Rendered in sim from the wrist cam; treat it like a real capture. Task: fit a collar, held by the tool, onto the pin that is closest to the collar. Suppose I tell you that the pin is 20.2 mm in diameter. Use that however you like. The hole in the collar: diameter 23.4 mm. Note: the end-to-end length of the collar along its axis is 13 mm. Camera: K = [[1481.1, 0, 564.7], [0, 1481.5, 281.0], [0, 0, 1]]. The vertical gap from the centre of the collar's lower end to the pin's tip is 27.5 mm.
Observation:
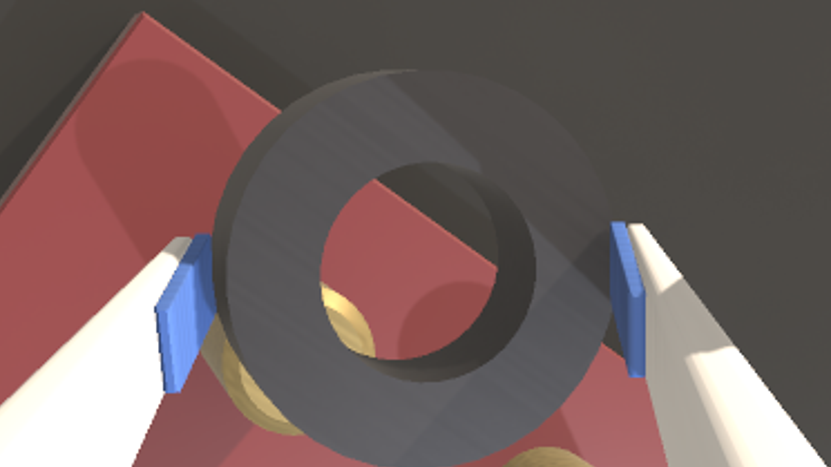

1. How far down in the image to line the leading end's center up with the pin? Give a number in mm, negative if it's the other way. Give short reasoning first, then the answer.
Leading end at (400, 258), pin at (302, 363)
Gap along the axis ≈ 27.5 mm
Pushed straight on, it lands at (348, 233)
Its miss has a component of 126.8 px up in the image
Scale that way ≈ 7.56 px/mm
Offset = 126.8 / 7.56 = 16.8 mm
Answer: 16.8
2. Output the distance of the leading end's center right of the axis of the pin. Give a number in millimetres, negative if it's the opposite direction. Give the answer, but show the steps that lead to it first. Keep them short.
Leading end at (400, 258), pin at (302, 363)
Gap along the axis ≈ 27.5 mm
Pushed straight on, it lands at (348, 233)
Its miss has a component of 49.2 px right
Scale that way ≈ 7.61 px/mm
Offset = 49.2 / 7.61 = 6.5 mm
Answer: 6.5
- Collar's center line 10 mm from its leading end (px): (422, 269)
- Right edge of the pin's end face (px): (363, 358)
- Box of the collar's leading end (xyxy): [210, 70, 574, 439]
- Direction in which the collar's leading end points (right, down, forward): [-0.35, -0.13, 0.93]
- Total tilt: 0°
